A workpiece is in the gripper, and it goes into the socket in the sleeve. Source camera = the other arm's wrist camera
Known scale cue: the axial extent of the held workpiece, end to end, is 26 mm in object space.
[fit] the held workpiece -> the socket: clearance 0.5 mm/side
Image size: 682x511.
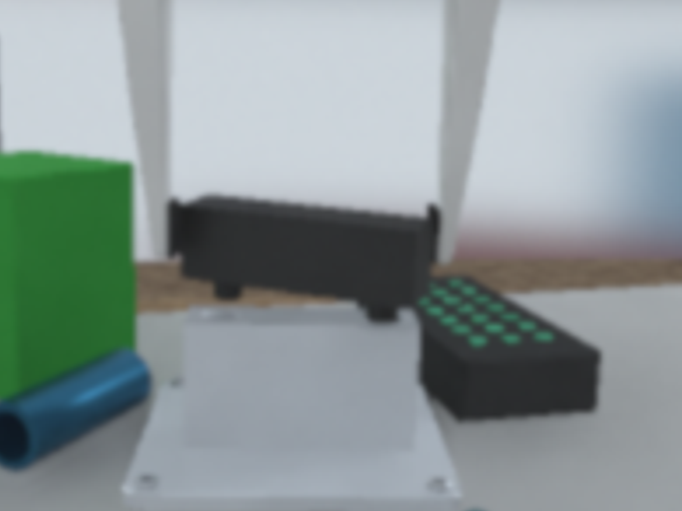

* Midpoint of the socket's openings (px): [302, 316]
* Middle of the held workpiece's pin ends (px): [302, 308]
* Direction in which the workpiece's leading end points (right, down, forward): [-0.03, 0.97, 0.24]
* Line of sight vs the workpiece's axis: 72.3°
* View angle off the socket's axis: 74.5°
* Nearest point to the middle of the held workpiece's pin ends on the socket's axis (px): [302, 305]

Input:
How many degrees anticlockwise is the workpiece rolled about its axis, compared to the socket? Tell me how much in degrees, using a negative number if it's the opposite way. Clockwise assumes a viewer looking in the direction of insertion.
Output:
-23.2

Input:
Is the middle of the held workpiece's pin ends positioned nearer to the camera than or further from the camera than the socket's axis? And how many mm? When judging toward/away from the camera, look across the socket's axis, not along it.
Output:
Can't tell exactly from this view: probably between 11 mm nearer and 4 mm further. I'd look again from closer, or from another side.

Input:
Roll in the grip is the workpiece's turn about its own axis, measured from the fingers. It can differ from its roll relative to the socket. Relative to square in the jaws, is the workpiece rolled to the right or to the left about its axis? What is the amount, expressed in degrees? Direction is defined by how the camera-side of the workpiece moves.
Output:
Left, 21.9°
